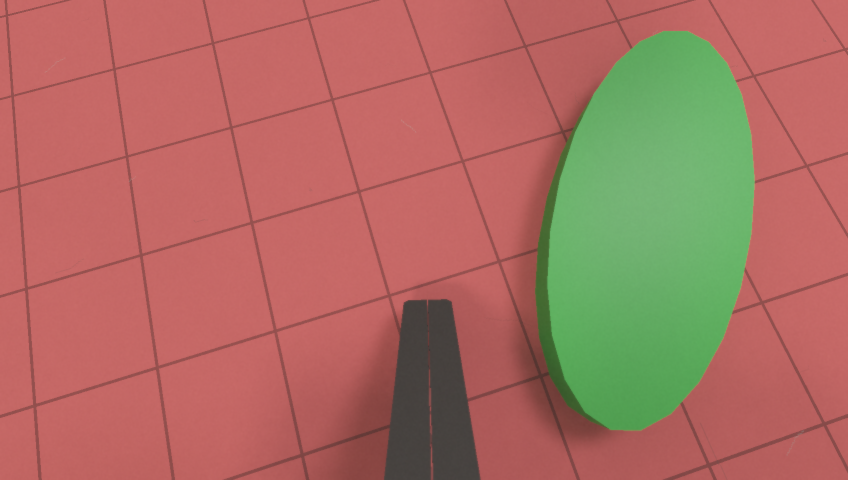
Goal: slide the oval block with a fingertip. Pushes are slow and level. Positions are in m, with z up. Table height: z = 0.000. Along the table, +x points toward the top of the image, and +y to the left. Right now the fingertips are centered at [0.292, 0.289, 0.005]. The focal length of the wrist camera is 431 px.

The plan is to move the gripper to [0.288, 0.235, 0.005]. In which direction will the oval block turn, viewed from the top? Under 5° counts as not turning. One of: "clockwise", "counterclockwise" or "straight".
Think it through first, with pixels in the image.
The push goes from [427, 307] to [651, 320].
In the image, it goes mostly right.
The center of mass is at [641, 213].
The push's line passes below the center of mass.
Pushing right, below the center of mass, turns it counterclockwise.
Answer: counterclockwise
